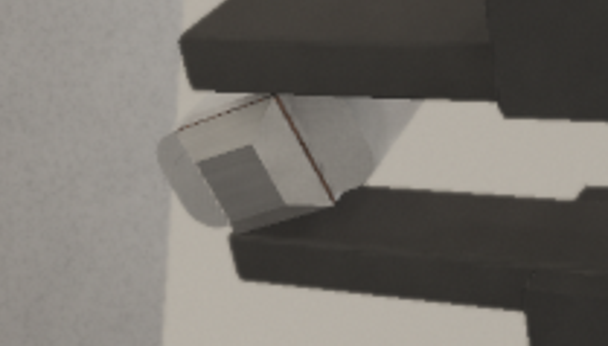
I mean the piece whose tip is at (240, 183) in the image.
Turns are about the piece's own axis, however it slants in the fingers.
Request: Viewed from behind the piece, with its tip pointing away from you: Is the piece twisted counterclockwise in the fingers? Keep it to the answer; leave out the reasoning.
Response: no

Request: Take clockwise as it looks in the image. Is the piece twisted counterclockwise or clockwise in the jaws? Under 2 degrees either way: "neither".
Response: counterclockwise
